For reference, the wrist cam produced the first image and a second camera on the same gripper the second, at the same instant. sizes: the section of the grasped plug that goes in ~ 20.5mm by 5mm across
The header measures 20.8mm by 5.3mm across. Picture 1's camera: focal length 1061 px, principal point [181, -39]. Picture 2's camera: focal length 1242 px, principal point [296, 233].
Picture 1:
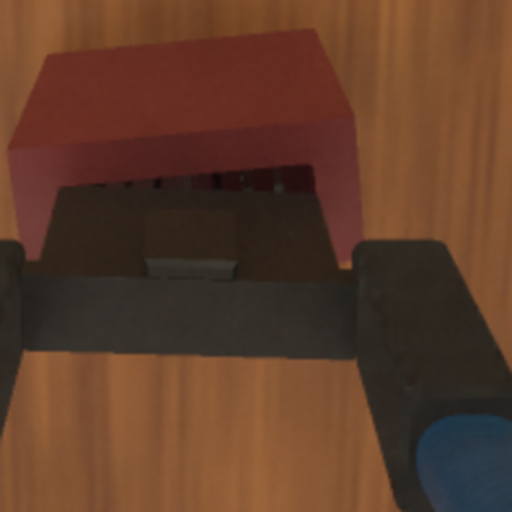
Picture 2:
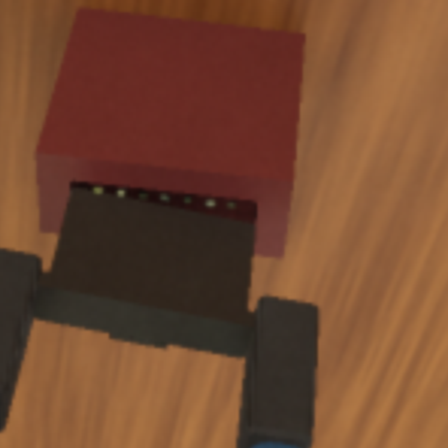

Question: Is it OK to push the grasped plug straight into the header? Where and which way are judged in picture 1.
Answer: Not yet. Turn the grasped plug 8 deg counterclockwise, as seen from its back end. Then slide it straight in.
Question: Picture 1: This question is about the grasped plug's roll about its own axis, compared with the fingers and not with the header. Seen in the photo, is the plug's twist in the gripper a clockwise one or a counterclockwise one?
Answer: It's a clockwise twist.
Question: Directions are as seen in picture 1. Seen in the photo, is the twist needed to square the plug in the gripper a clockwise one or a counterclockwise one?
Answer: It's a counterclockwise twist.
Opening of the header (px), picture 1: [188, 205]
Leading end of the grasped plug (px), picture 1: [187, 217]
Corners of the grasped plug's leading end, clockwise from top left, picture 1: [58, 183], [319, 191], [315, 250], [57, 242]
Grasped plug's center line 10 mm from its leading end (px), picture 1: [188, 280]
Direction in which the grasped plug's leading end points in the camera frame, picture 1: [0.00, -0.21, 0.98]
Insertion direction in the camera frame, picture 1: [0.00, -0.21, 0.98]
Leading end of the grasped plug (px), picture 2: [161, 219]
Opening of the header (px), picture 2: [163, 207]
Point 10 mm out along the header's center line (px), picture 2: [151, 274]
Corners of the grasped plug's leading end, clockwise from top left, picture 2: [71, 184], [257, 222], [248, 252], [66, 215]
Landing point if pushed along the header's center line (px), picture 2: [164, 207]
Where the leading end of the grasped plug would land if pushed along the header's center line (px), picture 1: [187, 206]
